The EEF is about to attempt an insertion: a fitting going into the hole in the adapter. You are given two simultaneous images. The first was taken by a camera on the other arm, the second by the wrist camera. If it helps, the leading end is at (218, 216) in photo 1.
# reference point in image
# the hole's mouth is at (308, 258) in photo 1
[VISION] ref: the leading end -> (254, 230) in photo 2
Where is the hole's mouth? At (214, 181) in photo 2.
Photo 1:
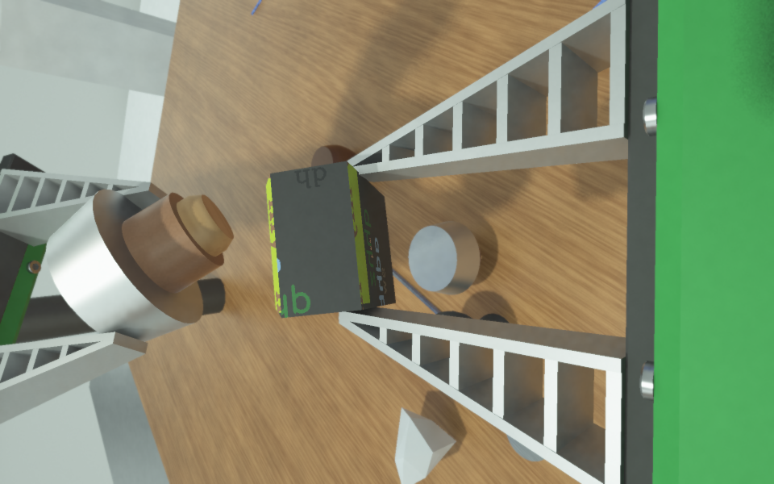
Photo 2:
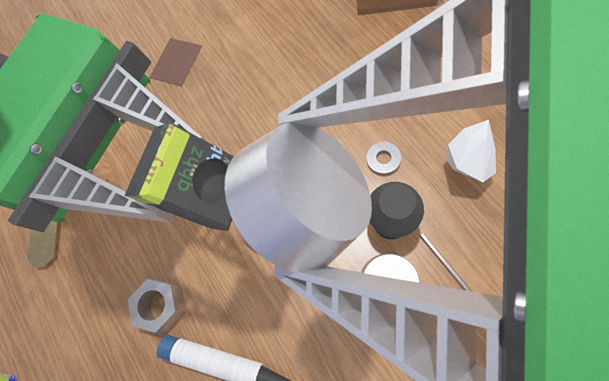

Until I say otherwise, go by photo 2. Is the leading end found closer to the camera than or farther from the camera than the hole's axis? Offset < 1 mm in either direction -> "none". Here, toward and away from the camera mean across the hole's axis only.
farther
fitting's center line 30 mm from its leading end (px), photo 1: (130, 270)
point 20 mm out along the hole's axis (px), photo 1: (239, 266)
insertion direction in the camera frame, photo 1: [0.98, -0.13, -0.18]
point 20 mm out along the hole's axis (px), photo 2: (239, 180)
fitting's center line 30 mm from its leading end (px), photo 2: (305, 191)
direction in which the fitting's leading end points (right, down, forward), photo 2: [-0.60, 0.46, 0.65]
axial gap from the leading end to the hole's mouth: 29.6 mm
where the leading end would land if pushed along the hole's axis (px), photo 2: (215, 224)
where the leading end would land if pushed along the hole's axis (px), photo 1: (312, 203)
